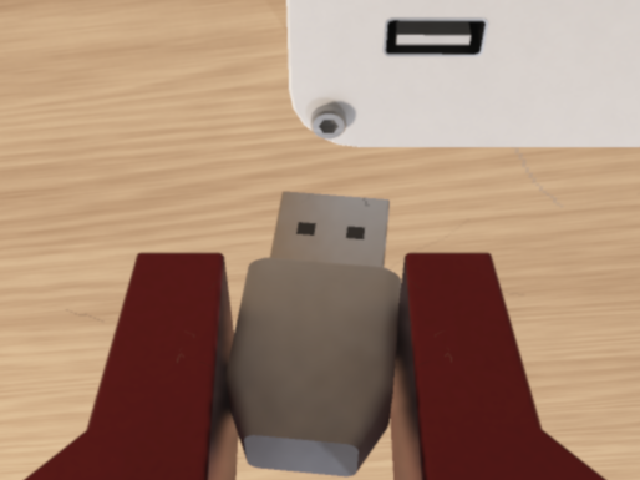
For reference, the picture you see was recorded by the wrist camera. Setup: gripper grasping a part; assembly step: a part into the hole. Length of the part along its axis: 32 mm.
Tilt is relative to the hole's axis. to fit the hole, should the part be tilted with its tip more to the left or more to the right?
left
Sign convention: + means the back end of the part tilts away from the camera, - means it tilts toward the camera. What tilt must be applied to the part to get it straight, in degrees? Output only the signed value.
+2
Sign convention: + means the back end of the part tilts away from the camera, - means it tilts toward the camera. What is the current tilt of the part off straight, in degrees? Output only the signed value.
-2
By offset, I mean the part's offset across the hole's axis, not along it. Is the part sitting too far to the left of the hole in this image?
Yes
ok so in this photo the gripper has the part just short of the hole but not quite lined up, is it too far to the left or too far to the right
too far to the left
